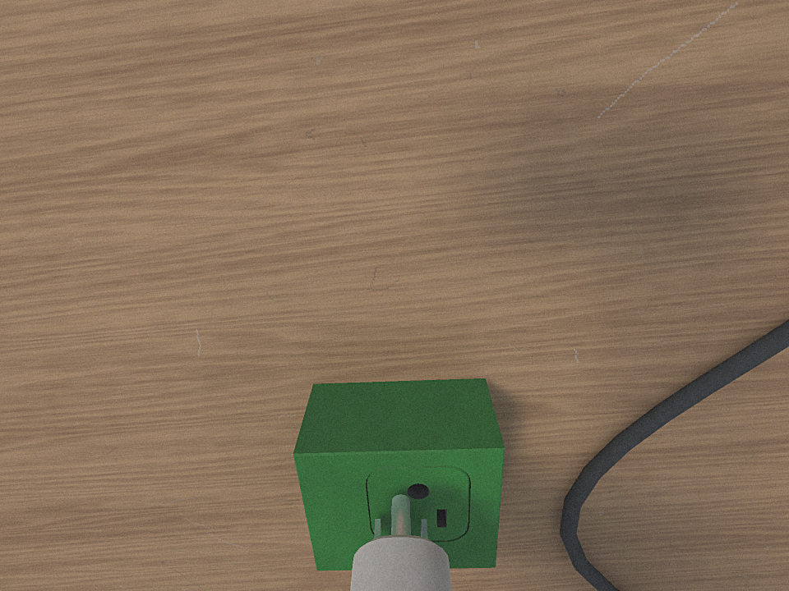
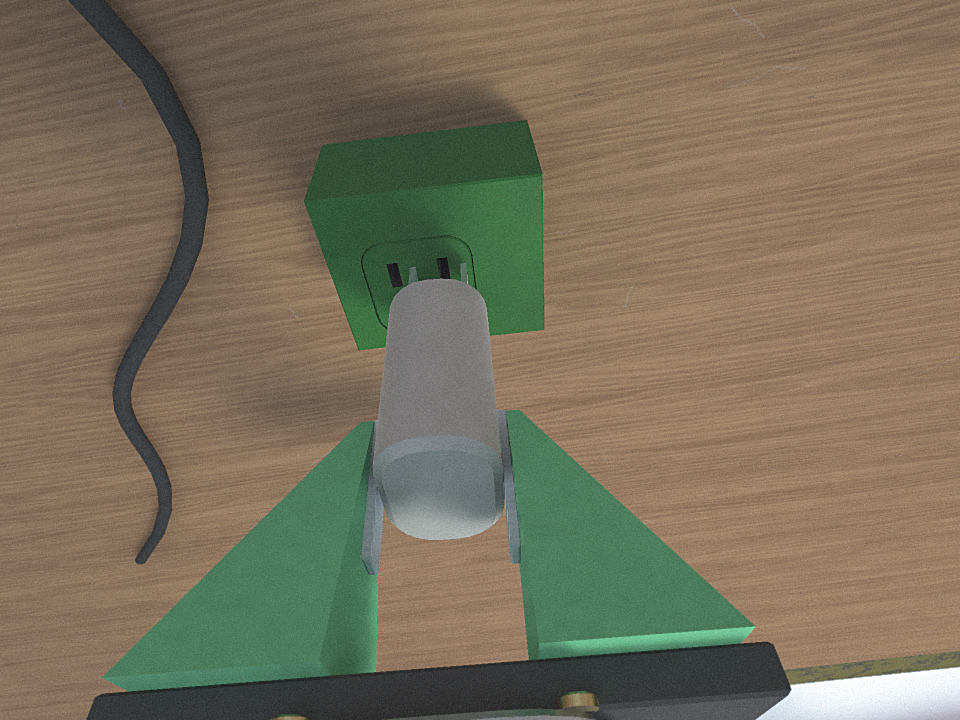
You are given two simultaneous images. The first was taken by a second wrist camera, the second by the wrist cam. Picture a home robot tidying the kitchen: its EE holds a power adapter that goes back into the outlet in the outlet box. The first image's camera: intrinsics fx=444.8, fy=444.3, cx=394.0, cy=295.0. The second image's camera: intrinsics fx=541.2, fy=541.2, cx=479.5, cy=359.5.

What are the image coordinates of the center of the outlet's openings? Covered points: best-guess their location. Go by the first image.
[418, 506]
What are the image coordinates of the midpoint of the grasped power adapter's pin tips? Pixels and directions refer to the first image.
[400, 513]
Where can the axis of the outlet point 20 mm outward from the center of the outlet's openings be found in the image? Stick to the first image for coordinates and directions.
[421, 579]
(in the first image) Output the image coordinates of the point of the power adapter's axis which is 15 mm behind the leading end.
[401, 568]
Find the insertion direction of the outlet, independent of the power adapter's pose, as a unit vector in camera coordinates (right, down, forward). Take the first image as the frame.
[0.01, -0.44, 0.90]
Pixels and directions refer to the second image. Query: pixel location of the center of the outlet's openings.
[422, 288]
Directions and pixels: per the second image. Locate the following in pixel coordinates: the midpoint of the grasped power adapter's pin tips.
[441, 290]
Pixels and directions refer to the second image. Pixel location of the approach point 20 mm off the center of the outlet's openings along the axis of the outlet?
[421, 340]
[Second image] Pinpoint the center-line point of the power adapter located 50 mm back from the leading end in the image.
[441, 444]
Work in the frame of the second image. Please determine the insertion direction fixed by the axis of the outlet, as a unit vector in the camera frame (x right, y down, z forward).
[-0.06, -0.72, 0.69]
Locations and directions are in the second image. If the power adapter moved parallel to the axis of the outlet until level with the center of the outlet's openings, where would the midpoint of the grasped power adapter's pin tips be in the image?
[441, 286]
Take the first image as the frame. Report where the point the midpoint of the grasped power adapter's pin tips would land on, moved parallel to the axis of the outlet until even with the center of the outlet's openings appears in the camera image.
[400, 506]
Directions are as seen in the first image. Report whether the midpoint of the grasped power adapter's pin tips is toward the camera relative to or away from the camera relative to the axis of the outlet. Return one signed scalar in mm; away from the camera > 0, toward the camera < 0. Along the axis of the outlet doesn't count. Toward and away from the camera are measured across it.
0.1
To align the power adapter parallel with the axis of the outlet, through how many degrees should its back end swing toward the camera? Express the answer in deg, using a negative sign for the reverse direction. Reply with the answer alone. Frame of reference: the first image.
2
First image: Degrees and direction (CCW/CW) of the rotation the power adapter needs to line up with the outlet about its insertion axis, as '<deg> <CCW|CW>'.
3 CCW
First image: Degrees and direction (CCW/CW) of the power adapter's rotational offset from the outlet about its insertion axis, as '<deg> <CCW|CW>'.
3 CW
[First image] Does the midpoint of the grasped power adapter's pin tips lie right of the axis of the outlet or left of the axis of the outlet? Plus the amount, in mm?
left, 5.0 mm
